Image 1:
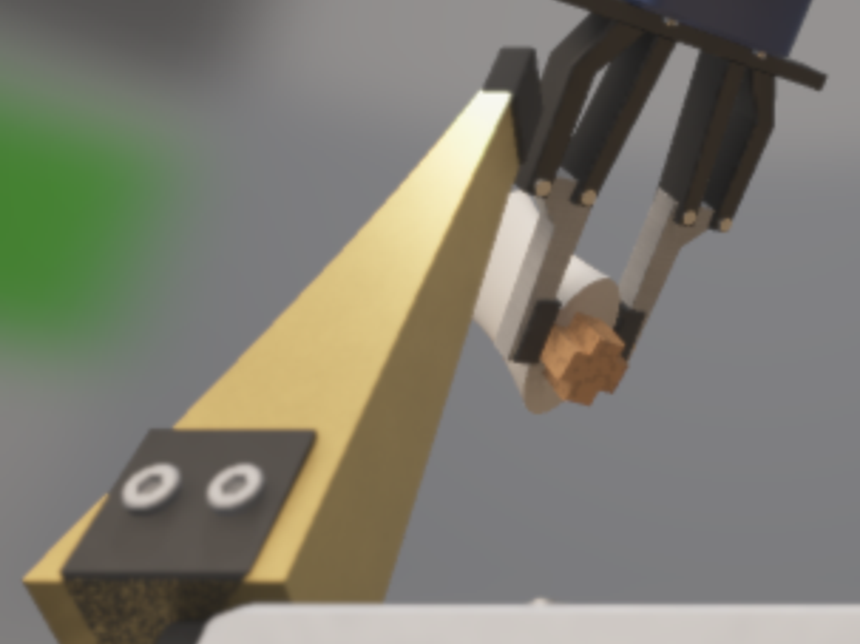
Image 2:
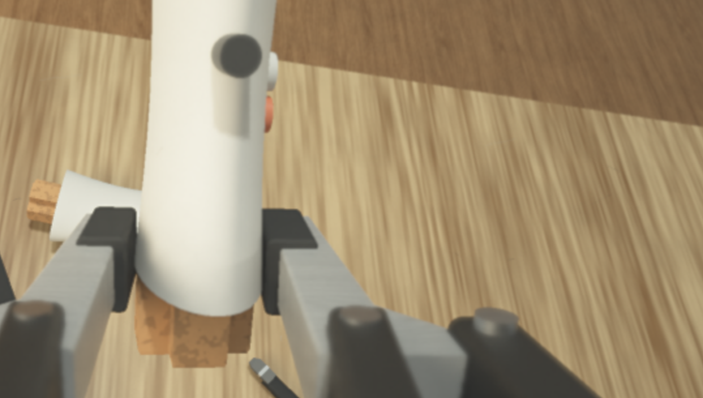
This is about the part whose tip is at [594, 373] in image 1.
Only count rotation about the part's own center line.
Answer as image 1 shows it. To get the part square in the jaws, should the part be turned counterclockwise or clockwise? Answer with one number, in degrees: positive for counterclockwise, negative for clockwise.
9
